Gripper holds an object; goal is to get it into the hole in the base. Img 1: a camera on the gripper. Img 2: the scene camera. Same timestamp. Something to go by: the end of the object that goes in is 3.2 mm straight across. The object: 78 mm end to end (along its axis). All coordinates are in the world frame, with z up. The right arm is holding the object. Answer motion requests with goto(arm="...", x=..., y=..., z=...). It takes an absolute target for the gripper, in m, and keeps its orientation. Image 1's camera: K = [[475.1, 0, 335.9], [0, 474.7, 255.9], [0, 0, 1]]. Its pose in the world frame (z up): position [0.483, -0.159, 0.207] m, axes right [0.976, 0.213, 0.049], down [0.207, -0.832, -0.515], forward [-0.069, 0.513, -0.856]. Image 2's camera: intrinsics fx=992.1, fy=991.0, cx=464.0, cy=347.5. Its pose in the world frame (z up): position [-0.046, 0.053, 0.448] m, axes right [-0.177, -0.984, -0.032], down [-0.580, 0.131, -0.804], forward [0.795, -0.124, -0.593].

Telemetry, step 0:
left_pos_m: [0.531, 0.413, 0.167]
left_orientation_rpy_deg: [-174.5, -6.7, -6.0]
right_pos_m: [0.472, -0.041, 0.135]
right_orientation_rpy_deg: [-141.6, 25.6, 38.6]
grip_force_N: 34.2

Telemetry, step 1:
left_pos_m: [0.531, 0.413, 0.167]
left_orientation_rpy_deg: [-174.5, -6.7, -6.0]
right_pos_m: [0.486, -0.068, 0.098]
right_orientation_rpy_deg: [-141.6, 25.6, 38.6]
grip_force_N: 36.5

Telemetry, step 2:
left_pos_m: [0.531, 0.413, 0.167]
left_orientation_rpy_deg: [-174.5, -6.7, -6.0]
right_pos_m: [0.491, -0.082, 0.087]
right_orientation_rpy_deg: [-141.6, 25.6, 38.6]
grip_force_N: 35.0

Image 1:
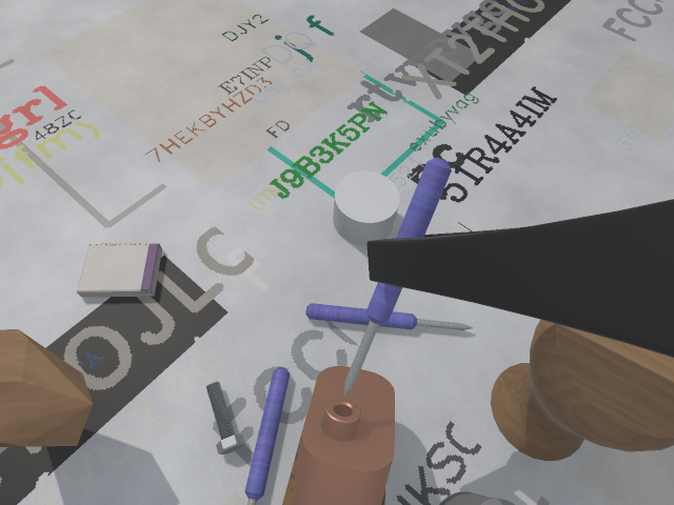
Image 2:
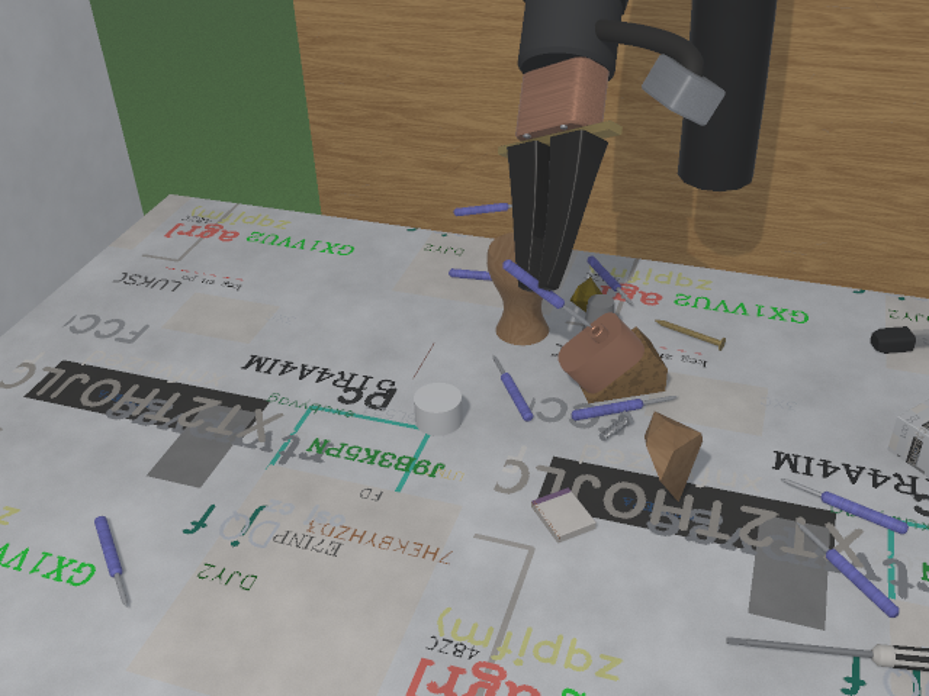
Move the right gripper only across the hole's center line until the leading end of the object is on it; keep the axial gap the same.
goto(arm="right", x=0.492, y=-0.082, z=0.087)

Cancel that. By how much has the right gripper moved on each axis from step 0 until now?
[0.019, -0.041, -0.048]
